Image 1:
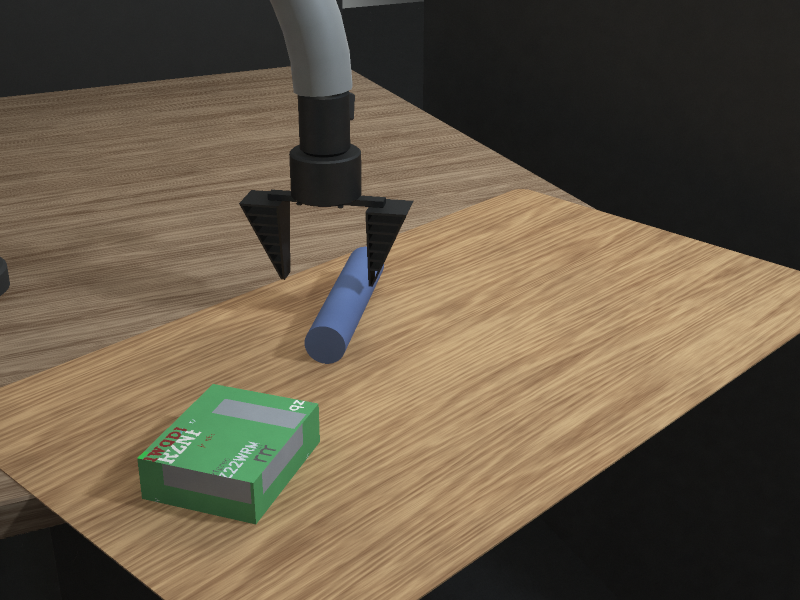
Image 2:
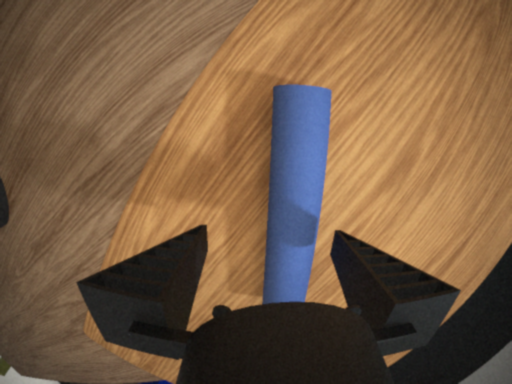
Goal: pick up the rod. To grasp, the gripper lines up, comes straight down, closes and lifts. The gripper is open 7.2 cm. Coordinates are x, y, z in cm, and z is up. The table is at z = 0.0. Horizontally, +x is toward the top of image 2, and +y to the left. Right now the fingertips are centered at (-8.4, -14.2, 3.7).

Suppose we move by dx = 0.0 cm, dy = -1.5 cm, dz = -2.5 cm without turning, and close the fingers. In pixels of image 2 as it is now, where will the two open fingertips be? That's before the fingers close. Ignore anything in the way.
(237, 219) and (342, 222)

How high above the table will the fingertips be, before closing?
1.3 cm

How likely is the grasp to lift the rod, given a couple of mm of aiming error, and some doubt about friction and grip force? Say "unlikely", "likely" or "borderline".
likely
